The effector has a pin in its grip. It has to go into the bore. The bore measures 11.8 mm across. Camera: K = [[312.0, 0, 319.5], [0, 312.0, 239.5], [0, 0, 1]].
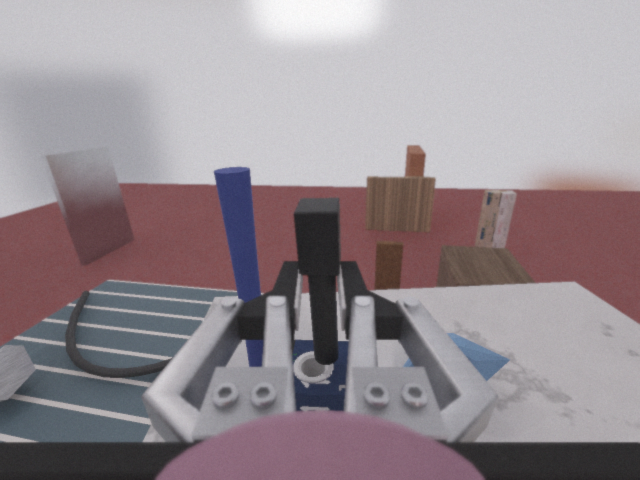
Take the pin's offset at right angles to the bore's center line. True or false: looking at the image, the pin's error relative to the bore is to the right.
True
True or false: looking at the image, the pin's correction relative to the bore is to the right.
False
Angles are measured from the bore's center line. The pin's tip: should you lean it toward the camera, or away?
toward
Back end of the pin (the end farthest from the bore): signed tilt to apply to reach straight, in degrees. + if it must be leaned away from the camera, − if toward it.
3.5°
